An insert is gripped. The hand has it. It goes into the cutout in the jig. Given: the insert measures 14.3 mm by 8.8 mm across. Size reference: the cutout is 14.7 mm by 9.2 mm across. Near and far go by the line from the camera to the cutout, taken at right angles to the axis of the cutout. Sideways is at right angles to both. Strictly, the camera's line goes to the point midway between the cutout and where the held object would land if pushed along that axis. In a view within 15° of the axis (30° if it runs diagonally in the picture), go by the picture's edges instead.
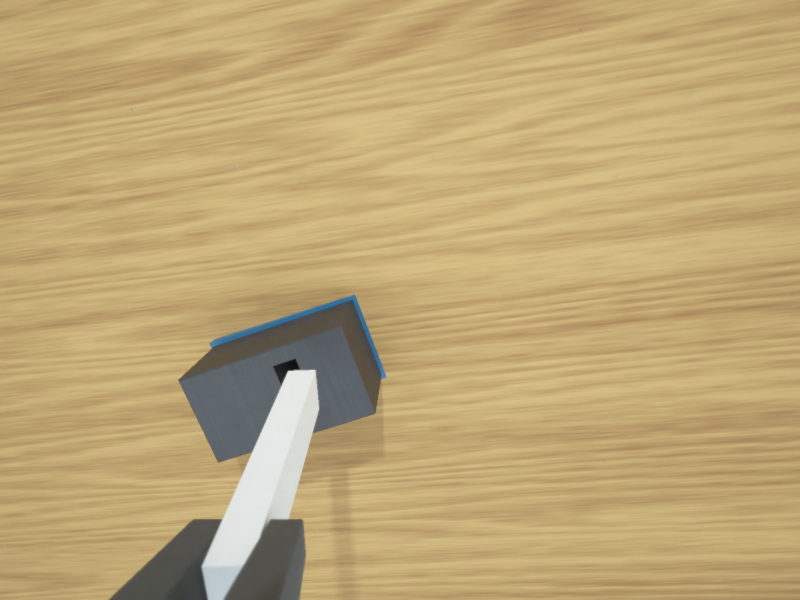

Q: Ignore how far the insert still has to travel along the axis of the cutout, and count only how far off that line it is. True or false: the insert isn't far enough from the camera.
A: True
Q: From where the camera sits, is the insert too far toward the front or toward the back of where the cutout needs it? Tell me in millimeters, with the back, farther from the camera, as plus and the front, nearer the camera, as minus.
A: -10 mm
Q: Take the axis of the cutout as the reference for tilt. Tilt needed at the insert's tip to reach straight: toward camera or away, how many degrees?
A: Away, 3°
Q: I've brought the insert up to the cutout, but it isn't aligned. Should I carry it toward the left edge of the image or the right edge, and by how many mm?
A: The left edge, 5 mm
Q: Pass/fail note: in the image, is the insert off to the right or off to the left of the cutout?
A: Off to the right
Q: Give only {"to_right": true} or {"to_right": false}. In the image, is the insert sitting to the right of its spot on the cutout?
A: {"to_right": true}
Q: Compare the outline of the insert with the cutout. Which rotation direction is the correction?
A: Counterclockwise
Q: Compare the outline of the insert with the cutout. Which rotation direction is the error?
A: Clockwise
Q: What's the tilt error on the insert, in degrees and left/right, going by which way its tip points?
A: 3° left
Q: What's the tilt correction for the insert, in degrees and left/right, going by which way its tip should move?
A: 3° right
